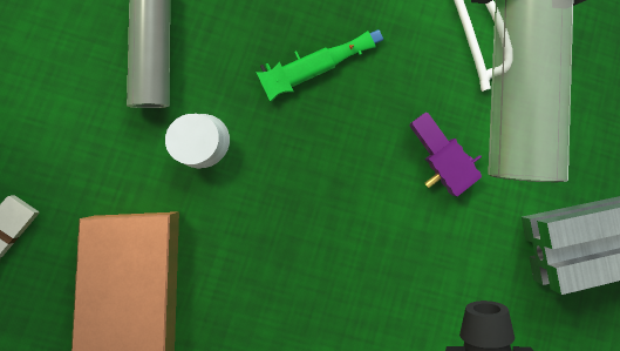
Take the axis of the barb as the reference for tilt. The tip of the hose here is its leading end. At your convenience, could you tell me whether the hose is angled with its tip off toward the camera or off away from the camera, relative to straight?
Toward
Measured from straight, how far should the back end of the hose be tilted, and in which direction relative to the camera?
3°, toward the camera
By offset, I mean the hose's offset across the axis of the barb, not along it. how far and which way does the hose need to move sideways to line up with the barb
8.6 mm left
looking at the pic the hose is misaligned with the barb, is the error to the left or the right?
to the right
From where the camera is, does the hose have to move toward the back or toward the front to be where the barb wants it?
back
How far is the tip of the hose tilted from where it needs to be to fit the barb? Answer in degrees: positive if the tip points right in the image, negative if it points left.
-2°
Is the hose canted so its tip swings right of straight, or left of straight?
Left
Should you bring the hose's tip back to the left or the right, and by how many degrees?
The right, 2°
